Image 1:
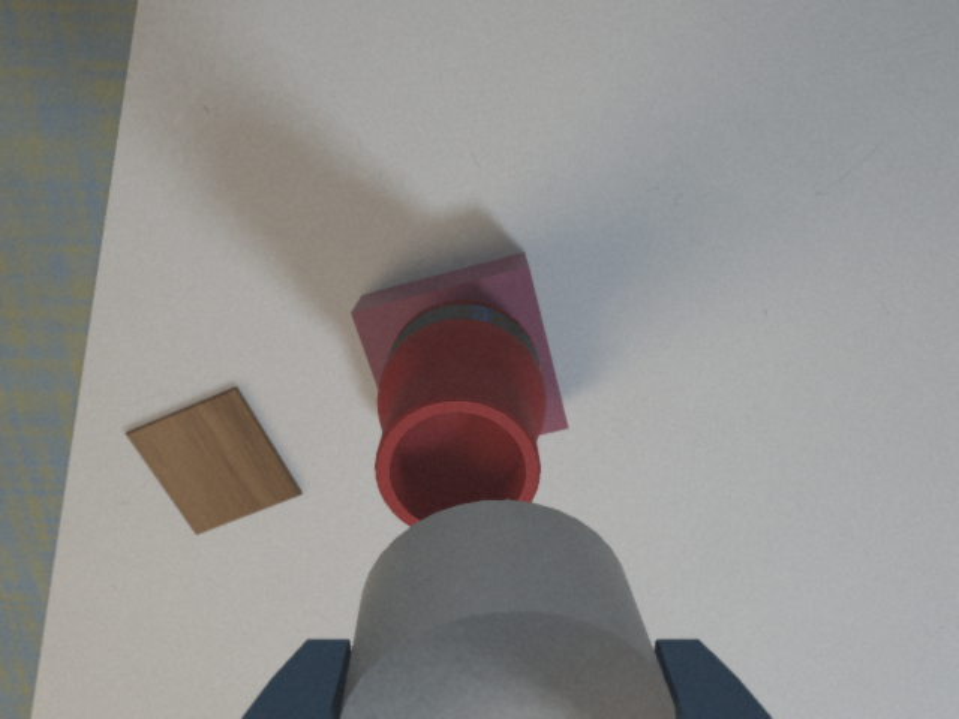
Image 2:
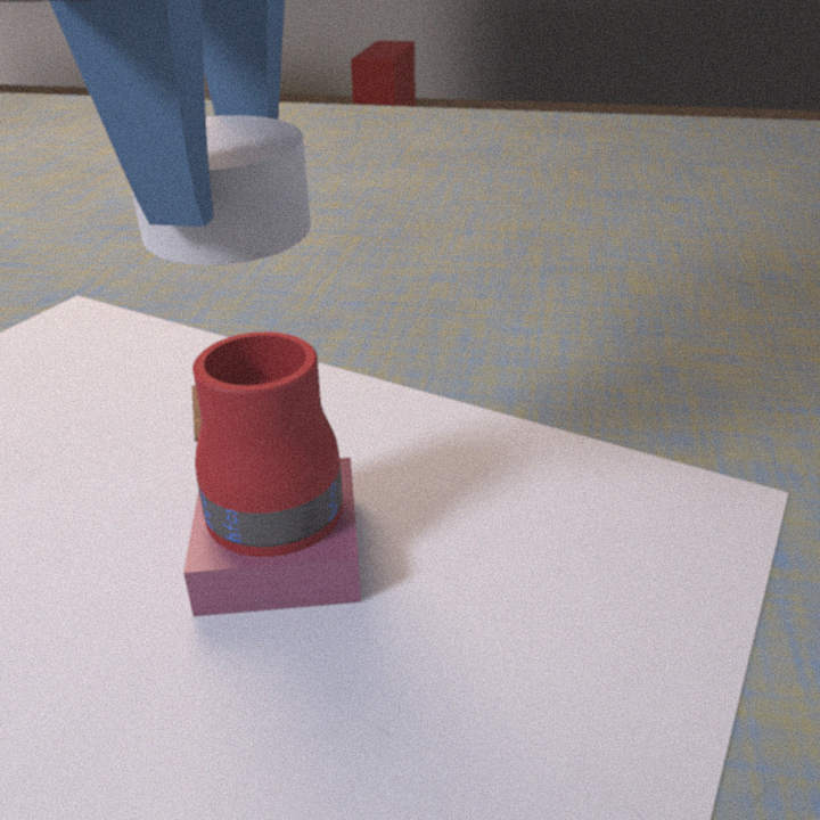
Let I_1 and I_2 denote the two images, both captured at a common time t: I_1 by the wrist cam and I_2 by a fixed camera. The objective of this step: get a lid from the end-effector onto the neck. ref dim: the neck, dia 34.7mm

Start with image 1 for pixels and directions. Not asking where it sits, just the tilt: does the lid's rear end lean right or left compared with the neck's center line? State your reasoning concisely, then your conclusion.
Leading end at (495, 613)
10 mm back along its center line: (500, 666)
If it were straight, that would be at (497, 666)
The difference has a component of 3.2 px right
At about 7.32 px/mm, that's 3.2 / 7.32 = 0.4 mm
Its rear end leans asin(0.4 / 10) = 2° that way, so its leading end points left
Answer: Right

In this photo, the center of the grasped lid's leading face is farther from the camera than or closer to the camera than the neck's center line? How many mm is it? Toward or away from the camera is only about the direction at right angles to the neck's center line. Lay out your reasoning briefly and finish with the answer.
Image 1: leading end at (495, 613), neck at (457, 473)
Image 2: leading end at (228, 230), neck at (255, 359)
Let g be the gap along the axis, d the offset away from image 1's camera, and s the offset to the right in image 1
s ≈ 7.0 mm
In image 1 it looks 20.5 mm out along the axis: 0.52 g + 0.85 d - 0.04 s = 20.5
In image 2 it looks 32.2 mm out along the axis: 0.88 g + 0.18 d - 0.44 s = 32.2
Solving: g = 40.1 mm, d = -0.1 mm
Answer: Closer, 0.1 mm
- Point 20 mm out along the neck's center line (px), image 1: (454, 532)
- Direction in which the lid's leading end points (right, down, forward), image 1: [-0.04, -0.36, 0.93]
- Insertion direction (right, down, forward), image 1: [0.00, -0.36, 0.93]
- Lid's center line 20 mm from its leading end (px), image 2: (215, 148)
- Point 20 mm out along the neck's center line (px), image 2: (246, 293)
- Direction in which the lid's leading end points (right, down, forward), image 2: [0.01, 0.82, 0.58]
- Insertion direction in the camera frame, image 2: [0.01, 0.84, 0.54]
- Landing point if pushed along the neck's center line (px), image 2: (247, 371)
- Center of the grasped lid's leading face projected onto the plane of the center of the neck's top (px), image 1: (491, 473)
